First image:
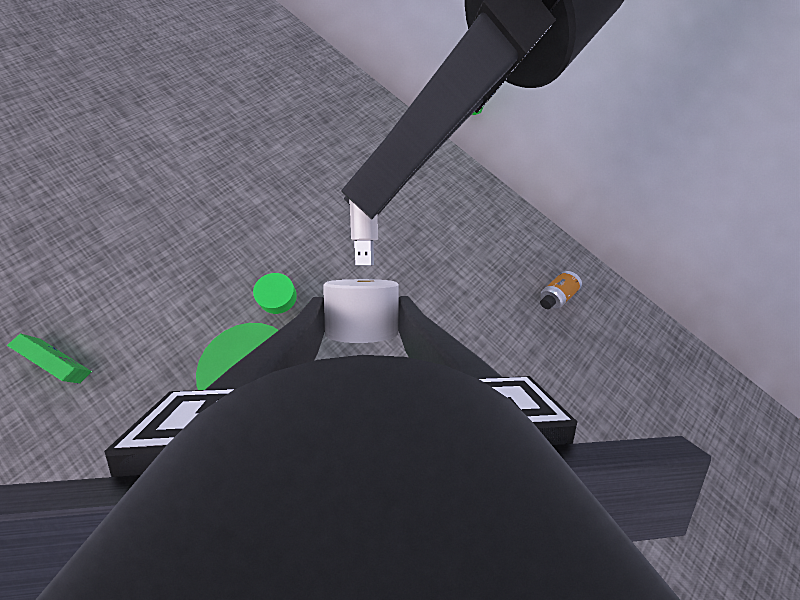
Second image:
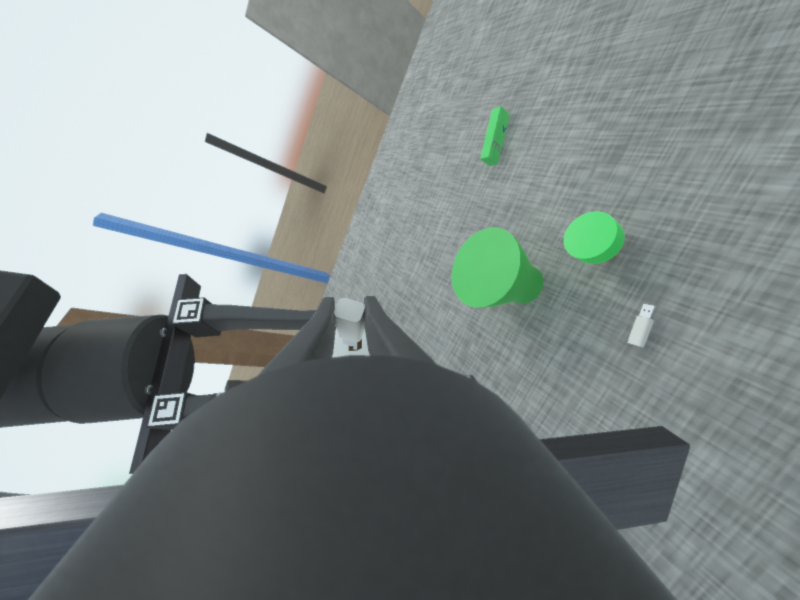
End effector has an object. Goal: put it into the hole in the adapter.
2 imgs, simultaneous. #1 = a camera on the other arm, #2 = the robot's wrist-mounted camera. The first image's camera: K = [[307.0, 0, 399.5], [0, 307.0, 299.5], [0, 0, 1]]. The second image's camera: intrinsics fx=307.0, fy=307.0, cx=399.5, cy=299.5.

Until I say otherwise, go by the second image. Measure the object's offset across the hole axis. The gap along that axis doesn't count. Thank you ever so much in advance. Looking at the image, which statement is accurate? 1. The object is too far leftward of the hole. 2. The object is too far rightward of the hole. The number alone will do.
1
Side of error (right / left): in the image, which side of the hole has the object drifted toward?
Left
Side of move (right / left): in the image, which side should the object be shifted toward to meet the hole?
Right
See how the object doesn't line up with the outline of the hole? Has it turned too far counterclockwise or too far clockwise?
clockwise
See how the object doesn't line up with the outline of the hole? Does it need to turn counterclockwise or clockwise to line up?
counterclockwise
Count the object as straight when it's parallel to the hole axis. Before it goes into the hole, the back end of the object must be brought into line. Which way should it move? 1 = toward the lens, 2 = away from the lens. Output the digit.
1
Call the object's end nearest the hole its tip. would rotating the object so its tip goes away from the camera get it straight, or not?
yes
